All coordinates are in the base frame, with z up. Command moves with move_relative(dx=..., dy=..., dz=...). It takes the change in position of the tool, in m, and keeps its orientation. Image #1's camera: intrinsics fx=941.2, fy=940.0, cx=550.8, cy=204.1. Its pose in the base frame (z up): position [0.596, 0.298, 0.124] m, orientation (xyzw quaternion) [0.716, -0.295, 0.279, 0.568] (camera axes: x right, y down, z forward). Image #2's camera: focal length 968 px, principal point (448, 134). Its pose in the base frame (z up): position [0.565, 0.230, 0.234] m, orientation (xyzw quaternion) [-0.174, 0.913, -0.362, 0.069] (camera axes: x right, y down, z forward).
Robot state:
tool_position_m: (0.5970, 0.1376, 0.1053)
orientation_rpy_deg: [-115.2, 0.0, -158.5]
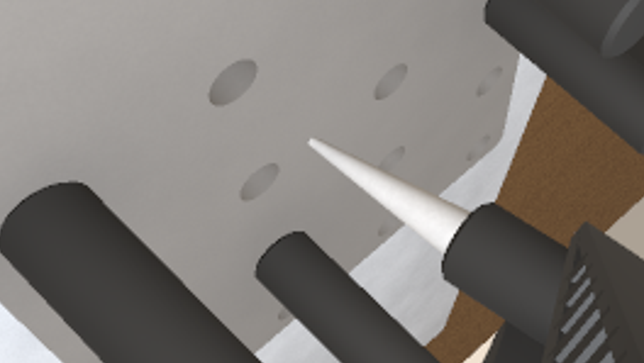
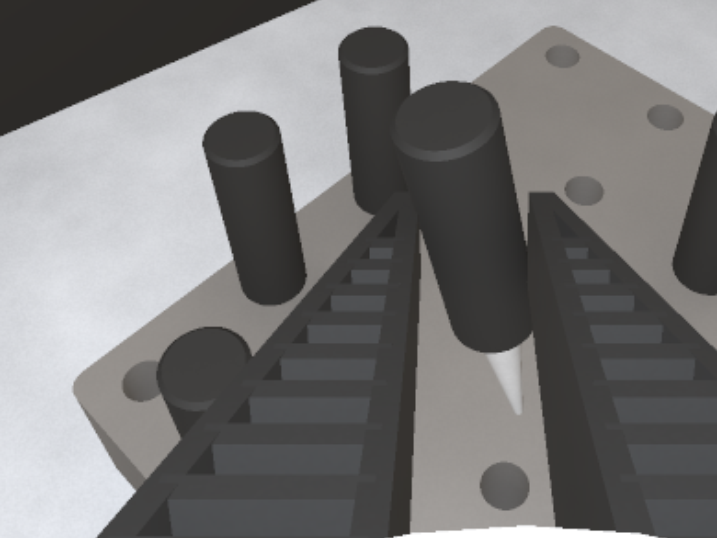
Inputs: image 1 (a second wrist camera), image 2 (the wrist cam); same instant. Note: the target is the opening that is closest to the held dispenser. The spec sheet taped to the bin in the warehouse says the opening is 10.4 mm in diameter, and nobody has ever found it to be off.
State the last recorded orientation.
[-115.2, 0.0, -158.5]
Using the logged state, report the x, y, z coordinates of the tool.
(0.5970, 0.1376, 0.1053)
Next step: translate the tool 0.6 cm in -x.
move_relative(dx=-0.0060, dy=0.0000, dz=0.0000)
